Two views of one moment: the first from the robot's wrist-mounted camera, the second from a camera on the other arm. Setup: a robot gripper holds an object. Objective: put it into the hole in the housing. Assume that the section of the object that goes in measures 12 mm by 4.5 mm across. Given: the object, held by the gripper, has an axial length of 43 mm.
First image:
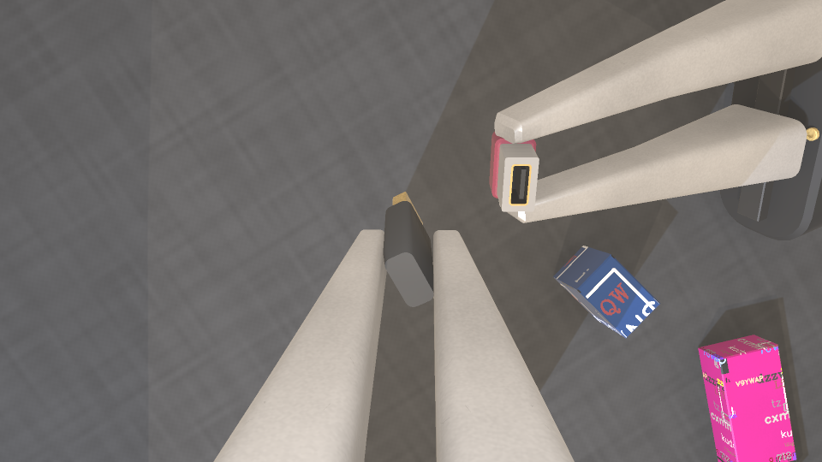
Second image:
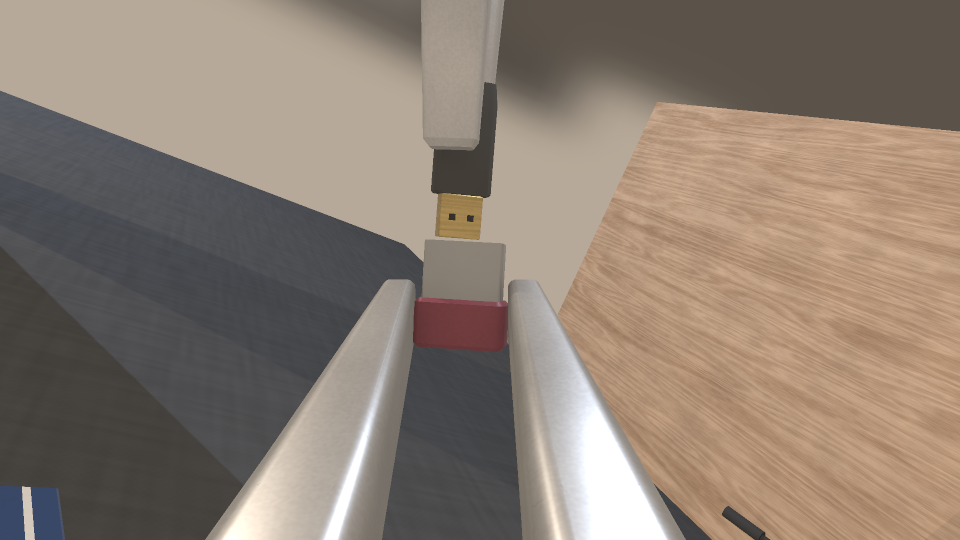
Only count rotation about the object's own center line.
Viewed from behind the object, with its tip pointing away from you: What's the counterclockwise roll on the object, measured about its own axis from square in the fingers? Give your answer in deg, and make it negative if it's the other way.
+26

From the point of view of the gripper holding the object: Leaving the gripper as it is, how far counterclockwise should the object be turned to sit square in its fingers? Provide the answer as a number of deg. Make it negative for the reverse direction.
-26
